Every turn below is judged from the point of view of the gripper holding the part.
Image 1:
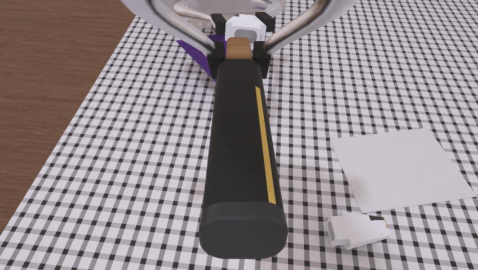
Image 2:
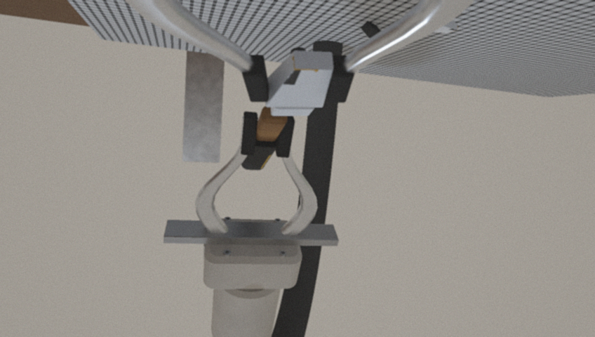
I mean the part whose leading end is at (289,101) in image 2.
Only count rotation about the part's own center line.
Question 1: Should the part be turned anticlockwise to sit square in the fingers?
No
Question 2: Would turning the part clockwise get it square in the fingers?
Yes
